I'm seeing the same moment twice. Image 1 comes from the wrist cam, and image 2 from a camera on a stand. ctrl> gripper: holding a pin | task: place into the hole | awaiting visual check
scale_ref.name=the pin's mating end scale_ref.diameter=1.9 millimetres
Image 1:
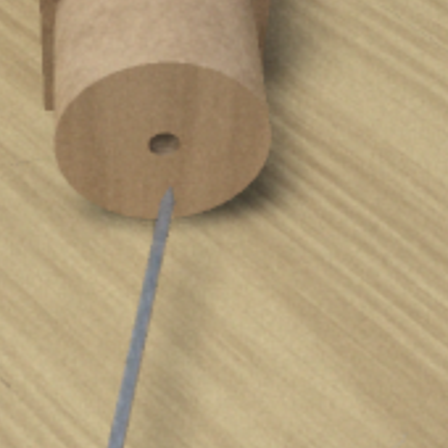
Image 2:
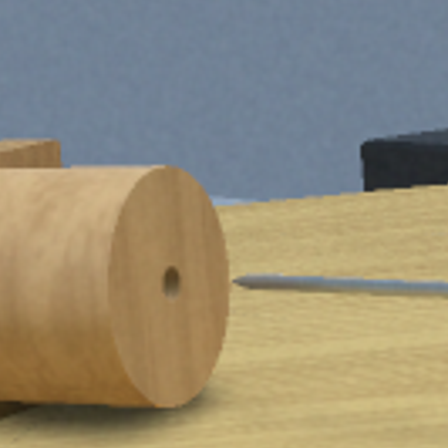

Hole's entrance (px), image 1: (164, 144)
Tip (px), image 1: (171, 186)
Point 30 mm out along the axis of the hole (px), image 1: (176, 316)
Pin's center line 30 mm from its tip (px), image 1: (132, 365)
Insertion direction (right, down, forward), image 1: [-0.02, -0.78, 0.63]
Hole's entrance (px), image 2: (171, 284)
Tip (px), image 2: (232, 281)
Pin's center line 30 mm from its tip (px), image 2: (430, 289)
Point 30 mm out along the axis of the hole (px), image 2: (391, 285)
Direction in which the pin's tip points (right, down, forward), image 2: [-0.67, 0.07, 0.74]
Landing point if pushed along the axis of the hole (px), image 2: (173, 280)
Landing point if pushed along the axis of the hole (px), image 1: (167, 142)
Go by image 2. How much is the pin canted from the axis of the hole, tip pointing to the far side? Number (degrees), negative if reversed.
12
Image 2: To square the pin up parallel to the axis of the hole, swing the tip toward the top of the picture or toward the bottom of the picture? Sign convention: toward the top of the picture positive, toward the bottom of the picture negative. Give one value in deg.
-2
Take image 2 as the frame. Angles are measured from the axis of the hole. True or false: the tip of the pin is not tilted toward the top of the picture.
False
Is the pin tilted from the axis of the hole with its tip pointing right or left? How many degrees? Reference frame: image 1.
Right, 12°
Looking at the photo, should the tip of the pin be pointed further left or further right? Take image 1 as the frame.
It should be pointed further left.
